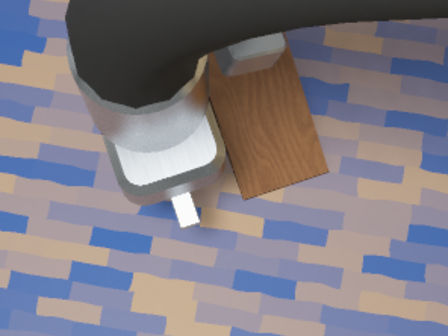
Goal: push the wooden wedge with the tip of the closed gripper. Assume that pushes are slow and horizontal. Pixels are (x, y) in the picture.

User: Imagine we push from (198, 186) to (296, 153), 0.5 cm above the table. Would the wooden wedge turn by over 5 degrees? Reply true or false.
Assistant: true

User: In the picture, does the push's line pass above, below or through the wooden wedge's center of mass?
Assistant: Below it

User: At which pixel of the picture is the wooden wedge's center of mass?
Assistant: (256, 99)

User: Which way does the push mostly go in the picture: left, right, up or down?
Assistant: right
